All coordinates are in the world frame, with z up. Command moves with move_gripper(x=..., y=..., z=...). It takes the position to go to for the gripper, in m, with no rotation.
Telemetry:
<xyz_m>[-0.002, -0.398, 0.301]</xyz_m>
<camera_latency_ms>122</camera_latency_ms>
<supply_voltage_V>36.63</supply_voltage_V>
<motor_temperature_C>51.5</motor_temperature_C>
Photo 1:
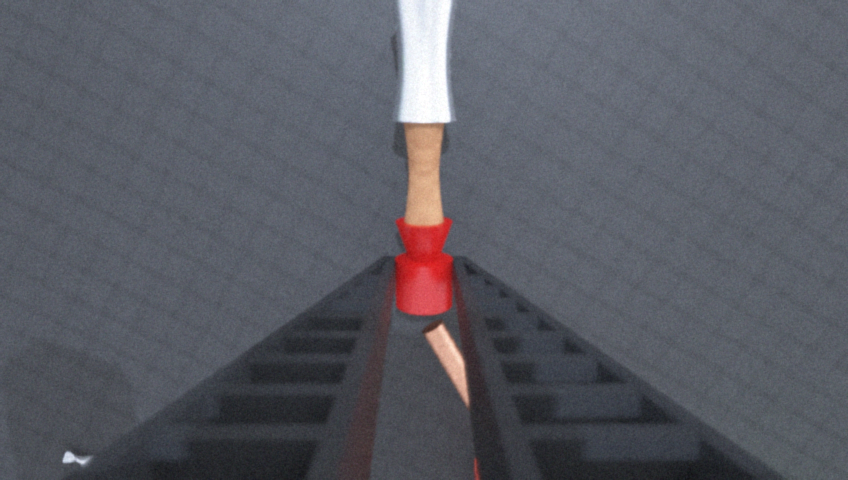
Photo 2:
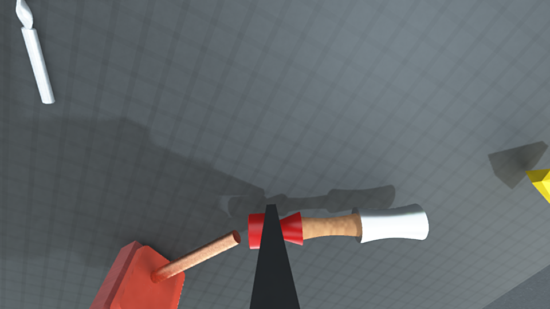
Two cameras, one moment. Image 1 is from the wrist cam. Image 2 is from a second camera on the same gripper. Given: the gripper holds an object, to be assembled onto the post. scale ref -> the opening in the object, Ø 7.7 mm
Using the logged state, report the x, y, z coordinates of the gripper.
[-0.002, -0.398, 0.301]
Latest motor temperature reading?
51.5 C
